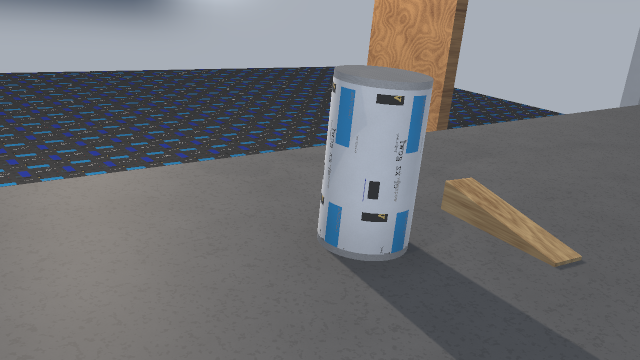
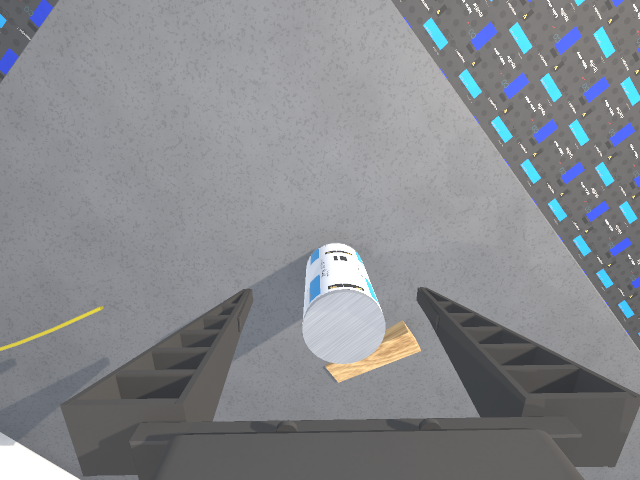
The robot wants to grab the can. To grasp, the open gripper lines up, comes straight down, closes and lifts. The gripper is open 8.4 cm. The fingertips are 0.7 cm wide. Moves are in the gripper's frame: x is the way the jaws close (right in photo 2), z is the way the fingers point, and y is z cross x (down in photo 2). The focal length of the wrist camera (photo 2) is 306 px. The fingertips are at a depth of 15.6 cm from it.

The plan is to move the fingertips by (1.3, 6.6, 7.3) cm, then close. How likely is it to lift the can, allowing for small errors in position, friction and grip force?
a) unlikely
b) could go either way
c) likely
c

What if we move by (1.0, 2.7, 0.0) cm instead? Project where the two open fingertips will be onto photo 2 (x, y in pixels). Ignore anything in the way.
(275, 339) and (431, 338)

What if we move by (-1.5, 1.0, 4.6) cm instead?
(244, 275) and (370, 274)

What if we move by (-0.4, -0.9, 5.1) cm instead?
(261, 245) and (388, 245)

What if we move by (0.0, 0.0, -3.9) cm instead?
(233, 343) and (448, 341)
